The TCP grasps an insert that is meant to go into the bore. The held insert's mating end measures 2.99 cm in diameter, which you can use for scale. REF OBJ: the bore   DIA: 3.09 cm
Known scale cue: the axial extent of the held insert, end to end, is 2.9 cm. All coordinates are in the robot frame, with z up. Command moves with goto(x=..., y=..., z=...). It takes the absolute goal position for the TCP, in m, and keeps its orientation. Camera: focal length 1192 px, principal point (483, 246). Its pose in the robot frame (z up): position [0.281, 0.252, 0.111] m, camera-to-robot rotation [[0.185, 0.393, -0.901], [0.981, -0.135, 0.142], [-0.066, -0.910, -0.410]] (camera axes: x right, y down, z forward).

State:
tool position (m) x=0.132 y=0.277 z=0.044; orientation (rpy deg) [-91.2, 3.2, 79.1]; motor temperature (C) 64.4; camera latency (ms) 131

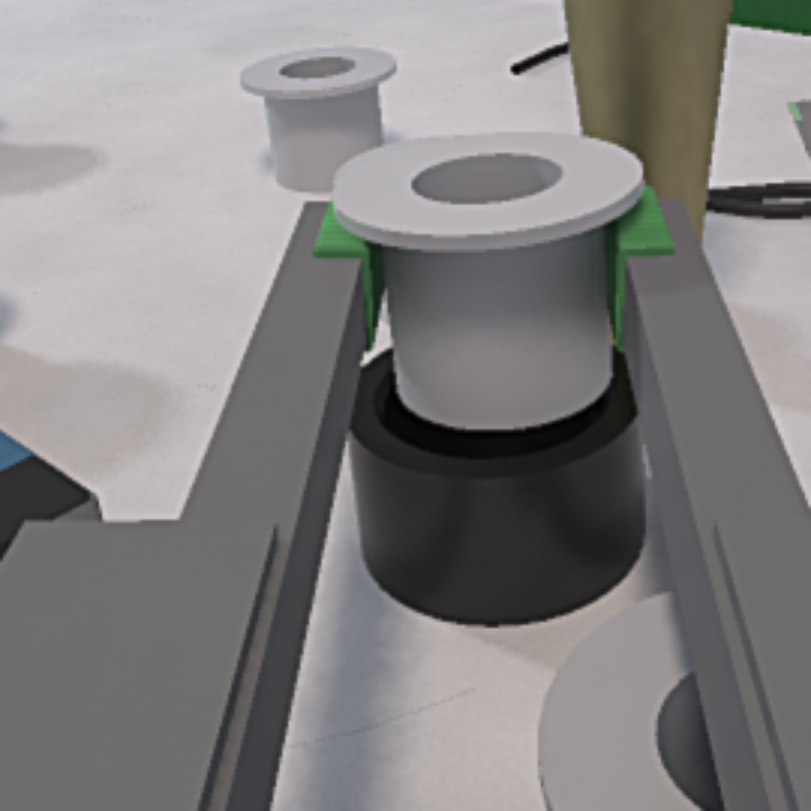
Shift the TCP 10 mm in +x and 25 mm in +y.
goto(x=0.142, y=0.302, z=0.044)
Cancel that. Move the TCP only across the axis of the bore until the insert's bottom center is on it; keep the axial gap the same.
goto(x=0.132, y=0.275, z=0.044)
